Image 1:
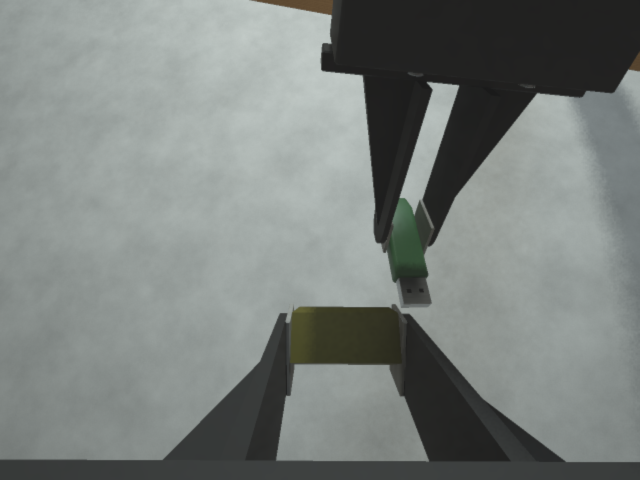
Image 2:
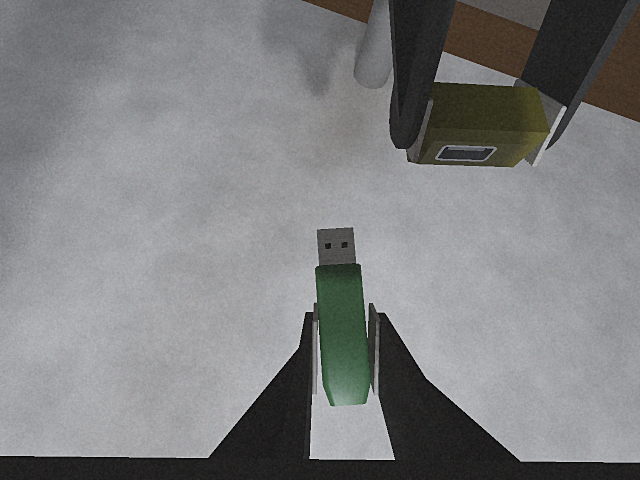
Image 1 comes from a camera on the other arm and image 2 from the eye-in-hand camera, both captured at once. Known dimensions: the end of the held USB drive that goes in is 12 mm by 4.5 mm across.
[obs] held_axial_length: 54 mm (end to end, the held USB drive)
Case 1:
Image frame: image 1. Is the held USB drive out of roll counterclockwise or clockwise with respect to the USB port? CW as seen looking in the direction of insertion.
Counterclockwise
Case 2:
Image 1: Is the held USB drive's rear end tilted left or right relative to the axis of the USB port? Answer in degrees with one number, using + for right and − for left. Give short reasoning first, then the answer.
Tip at x=416, y=305
30 mm back along its center line: x=402, y=243
If it were straight, that would be at x=409, y=237
The difference has a component of 6.7 px left
At about 2.29 px/mm, that's 6.7 / 2.29 = 2.9 mm
Its rear end leans asin(2.9 / 30) = 6° that way, so its tip points right
So: -6
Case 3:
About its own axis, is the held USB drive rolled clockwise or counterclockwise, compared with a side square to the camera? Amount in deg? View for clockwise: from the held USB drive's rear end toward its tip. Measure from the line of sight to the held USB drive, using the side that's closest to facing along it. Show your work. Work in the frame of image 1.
Across its tip, its midline runs from x=402, y=306 to x=430, y=305
Square to the camera, that would run from x=401, y=308 to x=431, y=303
So it's rolled about 22° counterclockwise
So: Counterclockwise, 22°
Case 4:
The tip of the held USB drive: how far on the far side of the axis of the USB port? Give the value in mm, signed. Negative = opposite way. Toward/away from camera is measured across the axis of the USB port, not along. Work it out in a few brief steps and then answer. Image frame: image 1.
Image 1: tip at x=416, y=305, USB port at x=353, y=309
Image 2: tip at x=334, y=229, USB port at x=465, y=153
Let g be the gap along the axis, d the offset away from image 1's camera, and s the offset to the right in image 1
s ≈ 22.0 mm
In image 1 it looks 1.2 mm out along the axis: 0.99 g - 0.17 d + 0.02 s = 1.2
In image 2 it looks -42.9 mm across the axis (right is positive): -0.69 d - 0.73 s = -42.9
Solving: g = 7.4 mm, d = 38.9 mm
So: 38.9
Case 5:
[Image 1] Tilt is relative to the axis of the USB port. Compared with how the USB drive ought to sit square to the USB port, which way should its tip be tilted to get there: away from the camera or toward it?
Away from the camera
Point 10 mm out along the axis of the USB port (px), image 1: x=352, y=278
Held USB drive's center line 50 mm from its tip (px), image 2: x=346, y=388
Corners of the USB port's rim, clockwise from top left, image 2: x=445, y=146, x=494, y=148, x=483, y=160, x=437, y=158
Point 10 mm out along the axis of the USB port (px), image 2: x=472, y=188
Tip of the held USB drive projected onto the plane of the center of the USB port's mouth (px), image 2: x=333, y=208
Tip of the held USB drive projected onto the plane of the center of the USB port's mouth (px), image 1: x=418, y=324
